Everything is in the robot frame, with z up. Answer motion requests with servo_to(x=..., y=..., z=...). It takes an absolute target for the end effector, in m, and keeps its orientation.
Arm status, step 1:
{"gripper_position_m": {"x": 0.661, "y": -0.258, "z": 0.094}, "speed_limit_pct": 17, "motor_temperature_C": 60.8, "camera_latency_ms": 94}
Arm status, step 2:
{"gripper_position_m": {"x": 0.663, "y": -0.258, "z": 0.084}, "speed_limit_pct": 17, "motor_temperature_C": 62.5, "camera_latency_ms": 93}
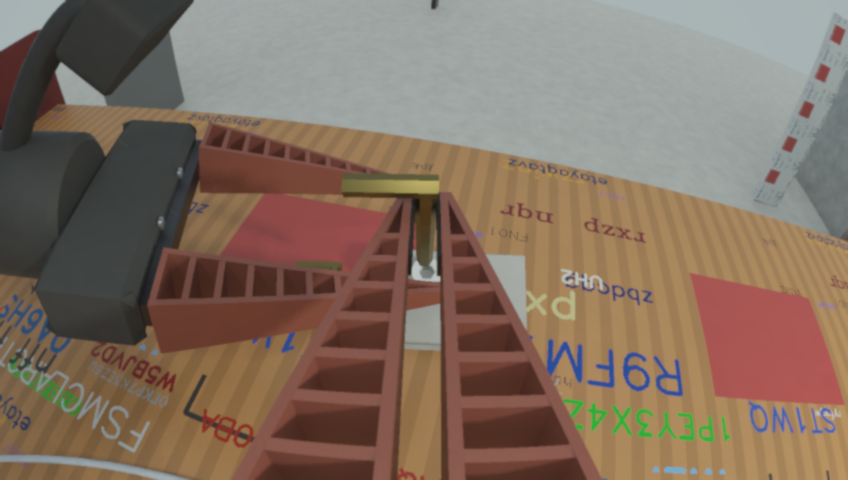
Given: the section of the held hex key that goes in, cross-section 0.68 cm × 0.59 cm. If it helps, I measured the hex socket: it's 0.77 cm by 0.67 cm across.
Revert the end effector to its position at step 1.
servo_to(x=0.661, y=-0.258, z=0.094)
